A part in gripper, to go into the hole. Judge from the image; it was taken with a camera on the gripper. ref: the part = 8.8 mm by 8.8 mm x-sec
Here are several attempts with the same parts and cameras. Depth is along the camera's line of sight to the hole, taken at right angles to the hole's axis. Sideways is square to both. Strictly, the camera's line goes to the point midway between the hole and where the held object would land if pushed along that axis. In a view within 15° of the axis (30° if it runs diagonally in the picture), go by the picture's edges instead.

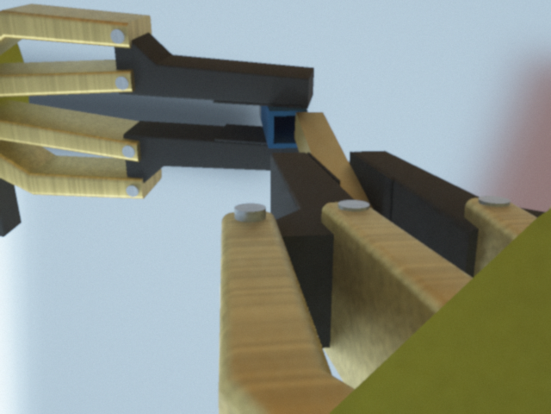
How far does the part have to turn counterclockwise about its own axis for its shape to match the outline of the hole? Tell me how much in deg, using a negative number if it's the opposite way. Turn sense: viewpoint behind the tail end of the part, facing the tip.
0.6
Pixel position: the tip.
(308, 125)

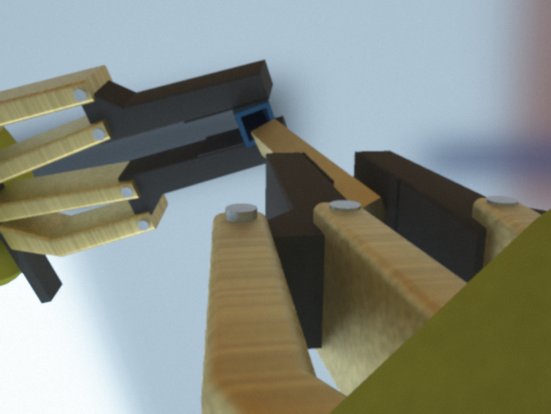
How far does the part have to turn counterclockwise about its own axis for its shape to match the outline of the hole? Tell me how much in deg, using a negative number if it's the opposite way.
-6.0
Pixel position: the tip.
(268, 137)

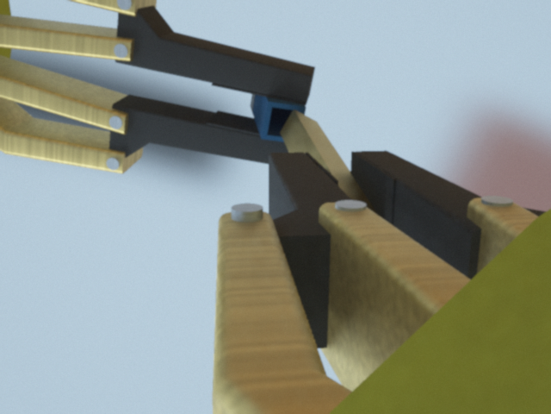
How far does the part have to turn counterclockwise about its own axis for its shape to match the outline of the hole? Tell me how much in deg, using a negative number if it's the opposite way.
19.4
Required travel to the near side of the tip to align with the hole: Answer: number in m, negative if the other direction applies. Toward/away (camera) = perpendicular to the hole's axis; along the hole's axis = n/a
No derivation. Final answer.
0.003
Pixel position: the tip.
(298, 127)

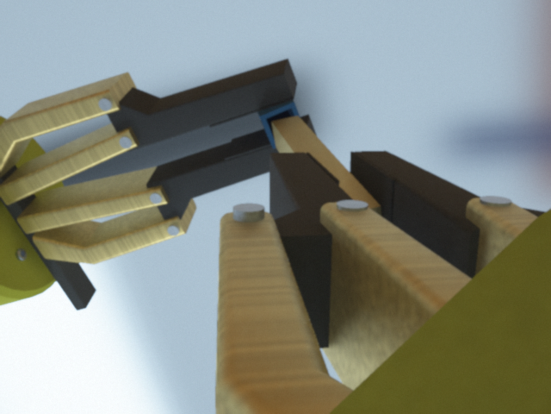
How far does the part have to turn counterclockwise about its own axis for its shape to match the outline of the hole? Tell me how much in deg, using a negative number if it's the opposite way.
11.9
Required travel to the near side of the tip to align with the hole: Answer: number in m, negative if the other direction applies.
-0.001
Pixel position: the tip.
(286, 131)

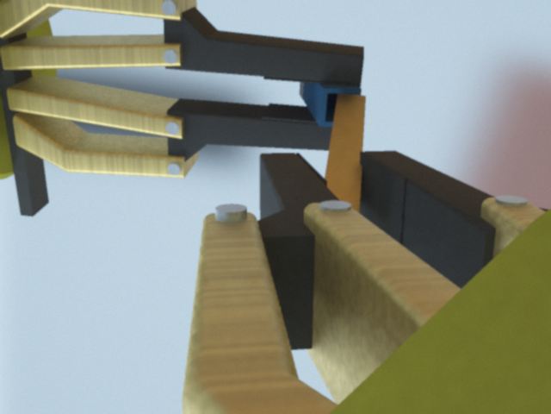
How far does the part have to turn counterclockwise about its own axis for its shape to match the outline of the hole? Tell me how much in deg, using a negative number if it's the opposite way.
-1.0
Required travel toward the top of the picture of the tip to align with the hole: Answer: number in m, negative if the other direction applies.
-0.001
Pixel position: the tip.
(350, 107)

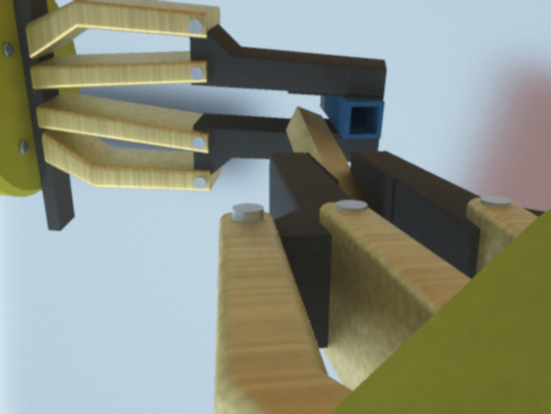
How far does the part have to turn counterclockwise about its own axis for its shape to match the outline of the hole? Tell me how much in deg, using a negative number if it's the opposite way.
21.4
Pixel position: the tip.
(303, 122)

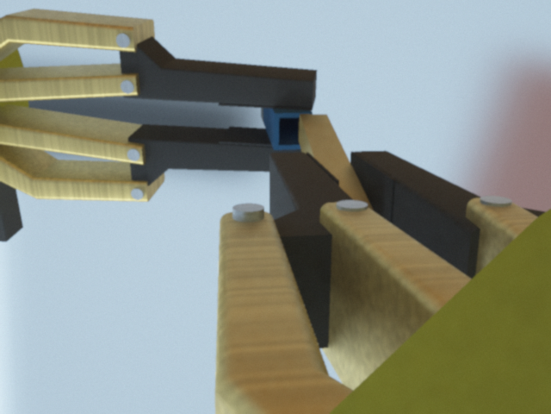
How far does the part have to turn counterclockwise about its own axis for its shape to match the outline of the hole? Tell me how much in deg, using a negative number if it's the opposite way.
0.7
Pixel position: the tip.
(312, 127)

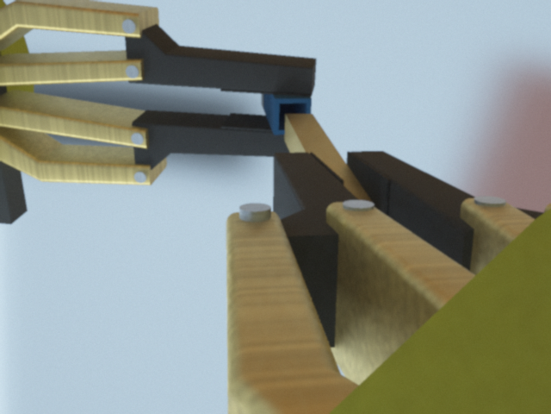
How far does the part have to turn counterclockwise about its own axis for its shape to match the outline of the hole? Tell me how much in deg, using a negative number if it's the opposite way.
0.0
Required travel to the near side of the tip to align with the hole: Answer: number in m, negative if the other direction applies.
0.000
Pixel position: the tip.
(298, 127)
